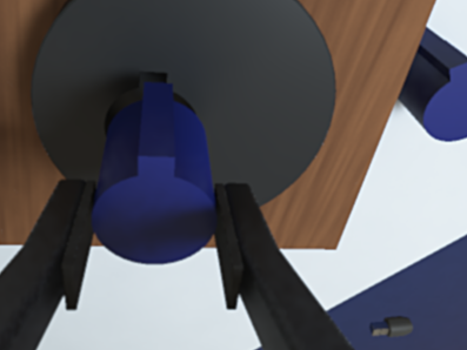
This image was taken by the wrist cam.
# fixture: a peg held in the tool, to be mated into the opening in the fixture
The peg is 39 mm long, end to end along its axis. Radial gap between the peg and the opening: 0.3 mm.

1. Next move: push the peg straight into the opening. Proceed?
No. Shift the peg 1.9 mm left and 2.1 mm away from the camera. Then push it straight in.
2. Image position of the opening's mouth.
(152,129)
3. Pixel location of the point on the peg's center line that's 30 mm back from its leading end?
(155,201)
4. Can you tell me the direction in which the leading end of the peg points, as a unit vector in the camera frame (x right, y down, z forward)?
[-0.06, -0.61, 0.79]
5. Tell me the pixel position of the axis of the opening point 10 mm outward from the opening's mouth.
(151,145)
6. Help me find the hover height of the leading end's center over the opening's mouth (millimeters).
11.5 mm
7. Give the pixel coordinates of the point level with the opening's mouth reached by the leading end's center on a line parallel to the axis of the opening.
(157,124)
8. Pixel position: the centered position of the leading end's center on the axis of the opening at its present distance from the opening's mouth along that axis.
(151,147)
